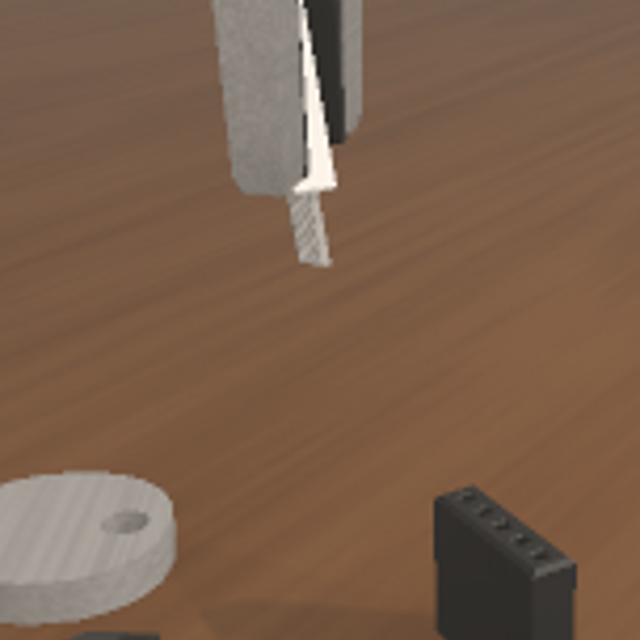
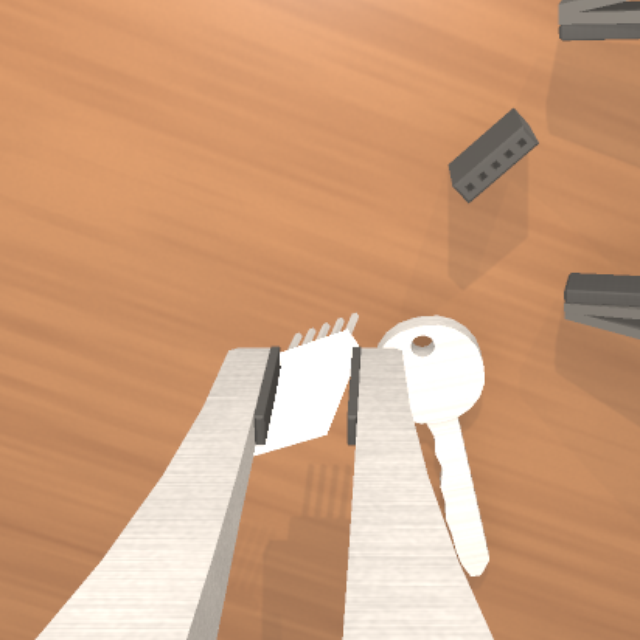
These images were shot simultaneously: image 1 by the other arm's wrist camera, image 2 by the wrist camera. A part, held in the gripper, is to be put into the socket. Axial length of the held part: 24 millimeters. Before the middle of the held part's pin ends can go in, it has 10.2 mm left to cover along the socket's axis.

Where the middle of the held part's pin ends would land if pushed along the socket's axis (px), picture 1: (319, 370)
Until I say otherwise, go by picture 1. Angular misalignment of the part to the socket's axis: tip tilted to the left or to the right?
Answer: Right
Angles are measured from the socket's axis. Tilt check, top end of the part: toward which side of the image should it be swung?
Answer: Right
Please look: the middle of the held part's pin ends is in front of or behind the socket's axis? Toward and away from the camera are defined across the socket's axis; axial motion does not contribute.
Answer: Behind
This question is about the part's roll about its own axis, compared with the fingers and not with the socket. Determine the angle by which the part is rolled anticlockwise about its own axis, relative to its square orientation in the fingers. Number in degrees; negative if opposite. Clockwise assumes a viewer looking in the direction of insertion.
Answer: 31
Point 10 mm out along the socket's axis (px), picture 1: (503, 402)
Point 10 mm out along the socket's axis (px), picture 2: (503, 185)
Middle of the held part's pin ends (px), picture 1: (314, 263)
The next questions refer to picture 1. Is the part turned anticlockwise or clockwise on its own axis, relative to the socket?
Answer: Clockwise
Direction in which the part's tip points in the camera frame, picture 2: [0.22, -0.50, 0.83]
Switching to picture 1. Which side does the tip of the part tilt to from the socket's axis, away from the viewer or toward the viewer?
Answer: Toward
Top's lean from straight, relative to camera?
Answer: 15° away from the camera.
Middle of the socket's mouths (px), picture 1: (502, 525)
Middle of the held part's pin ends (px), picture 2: (326, 325)
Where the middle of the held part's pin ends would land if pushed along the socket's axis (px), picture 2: (331, 297)
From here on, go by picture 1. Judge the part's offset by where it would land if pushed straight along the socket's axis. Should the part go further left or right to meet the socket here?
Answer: right
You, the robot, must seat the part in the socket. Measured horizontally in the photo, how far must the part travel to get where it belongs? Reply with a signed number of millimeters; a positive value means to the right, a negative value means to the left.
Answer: +14.5 mm
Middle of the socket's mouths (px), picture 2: (495, 165)
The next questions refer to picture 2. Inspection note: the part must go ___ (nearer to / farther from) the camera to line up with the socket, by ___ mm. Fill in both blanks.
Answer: Nearer to, 19.9 mm
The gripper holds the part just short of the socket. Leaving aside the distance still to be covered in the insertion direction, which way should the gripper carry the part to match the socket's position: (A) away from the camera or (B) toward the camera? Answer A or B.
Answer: B
